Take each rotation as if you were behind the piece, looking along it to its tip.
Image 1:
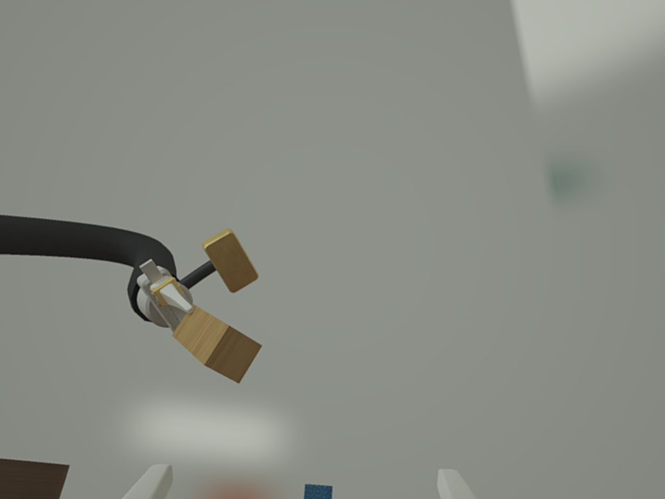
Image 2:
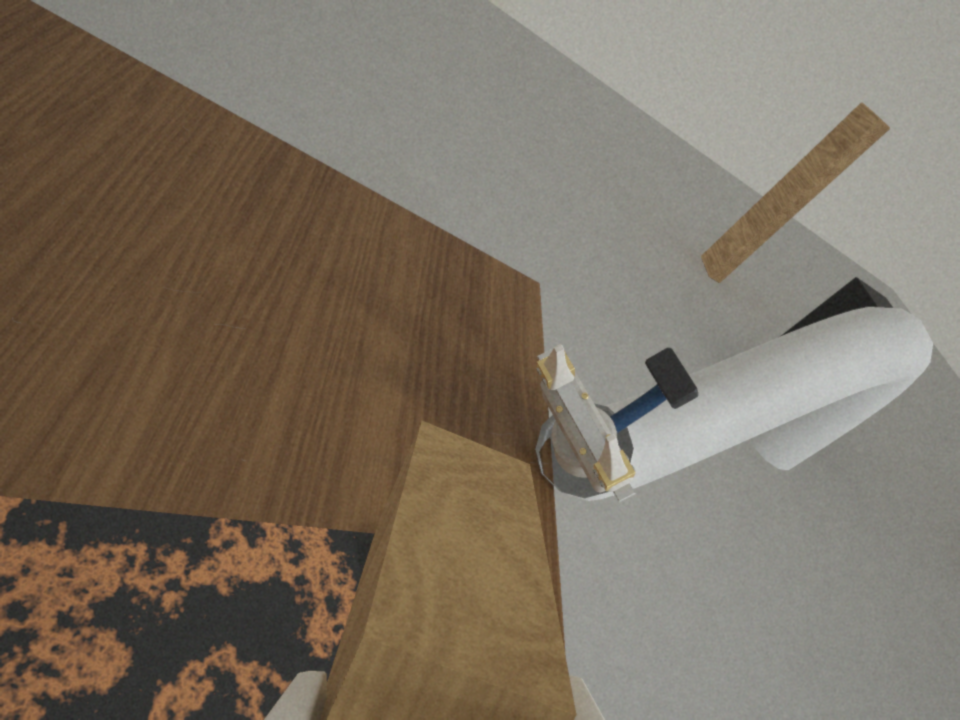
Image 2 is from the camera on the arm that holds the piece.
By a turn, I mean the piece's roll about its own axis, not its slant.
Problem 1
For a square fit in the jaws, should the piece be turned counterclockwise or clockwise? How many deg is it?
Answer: counterclockwise, 22 deg
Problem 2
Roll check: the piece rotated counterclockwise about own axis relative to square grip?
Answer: no
